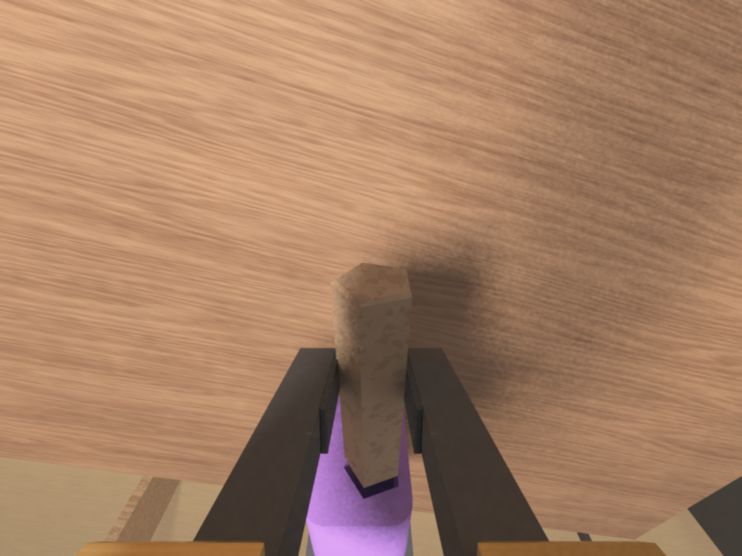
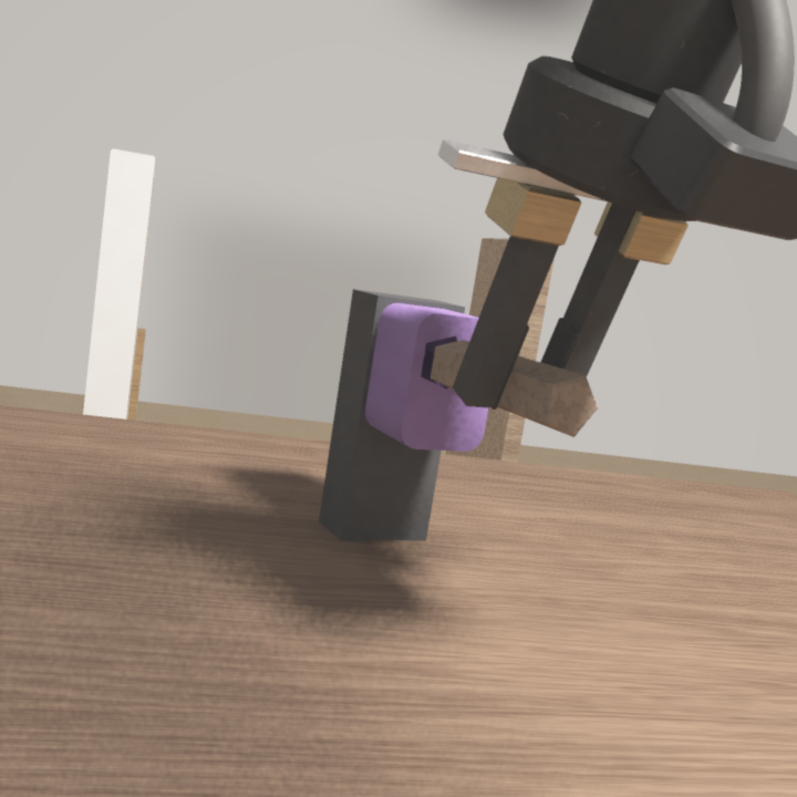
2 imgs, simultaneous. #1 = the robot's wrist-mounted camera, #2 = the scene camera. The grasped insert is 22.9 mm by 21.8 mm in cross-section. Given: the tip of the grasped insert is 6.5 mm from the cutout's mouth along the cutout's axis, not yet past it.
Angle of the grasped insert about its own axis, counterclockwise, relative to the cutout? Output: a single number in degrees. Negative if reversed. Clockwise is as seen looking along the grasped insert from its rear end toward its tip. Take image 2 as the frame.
0
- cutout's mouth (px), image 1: (373, 467)
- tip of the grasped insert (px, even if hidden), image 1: (373, 459)
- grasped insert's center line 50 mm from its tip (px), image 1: (373, 376)
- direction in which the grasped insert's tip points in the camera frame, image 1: [0.00, 0.86, 0.51]
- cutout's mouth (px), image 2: (443, 361)
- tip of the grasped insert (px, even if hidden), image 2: (450, 364)
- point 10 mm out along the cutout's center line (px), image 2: (454, 365)
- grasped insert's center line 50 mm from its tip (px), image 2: (513, 386)
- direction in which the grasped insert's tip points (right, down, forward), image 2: [-0.45, -0.21, 0.87]
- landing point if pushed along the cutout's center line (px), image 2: (443, 361)
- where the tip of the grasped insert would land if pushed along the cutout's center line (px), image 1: (373, 467)
